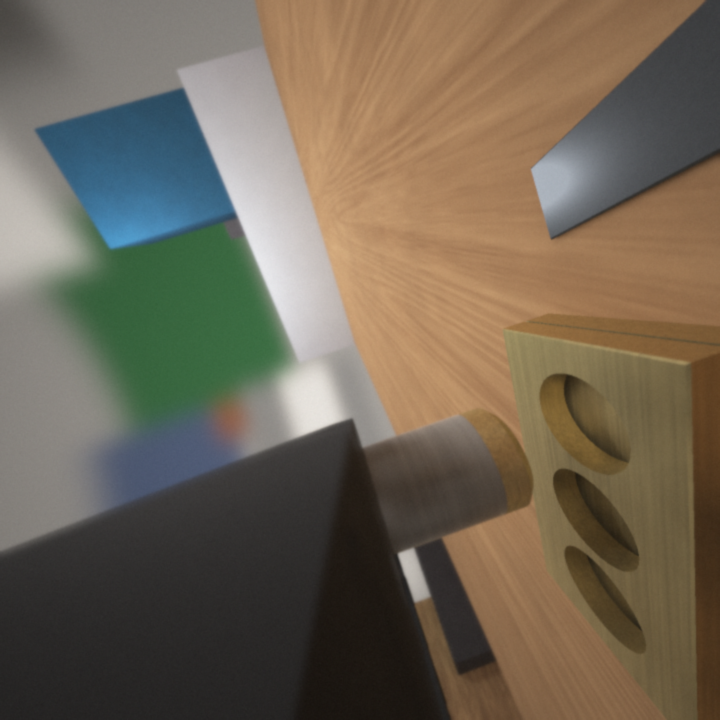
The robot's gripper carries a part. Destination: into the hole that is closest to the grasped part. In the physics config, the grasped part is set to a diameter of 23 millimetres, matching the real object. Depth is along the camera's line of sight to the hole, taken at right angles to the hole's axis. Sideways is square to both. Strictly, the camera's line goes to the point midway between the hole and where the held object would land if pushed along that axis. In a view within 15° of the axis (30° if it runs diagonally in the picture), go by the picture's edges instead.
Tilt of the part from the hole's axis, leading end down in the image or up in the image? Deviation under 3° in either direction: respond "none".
none
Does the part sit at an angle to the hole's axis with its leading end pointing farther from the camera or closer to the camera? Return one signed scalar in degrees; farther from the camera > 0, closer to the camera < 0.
0
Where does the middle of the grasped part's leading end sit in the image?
[504, 452]
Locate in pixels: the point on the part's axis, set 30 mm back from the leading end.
[384, 494]
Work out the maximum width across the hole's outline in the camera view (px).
120 px
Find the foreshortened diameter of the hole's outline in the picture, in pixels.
64 px
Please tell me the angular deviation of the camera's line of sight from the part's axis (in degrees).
69°
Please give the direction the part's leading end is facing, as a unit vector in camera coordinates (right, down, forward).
[0.95, -0.31, 0.04]
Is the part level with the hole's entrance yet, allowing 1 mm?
No
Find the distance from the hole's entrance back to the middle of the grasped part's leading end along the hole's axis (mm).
19.3 mm
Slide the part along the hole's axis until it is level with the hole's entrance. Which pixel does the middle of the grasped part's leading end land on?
[579, 425]
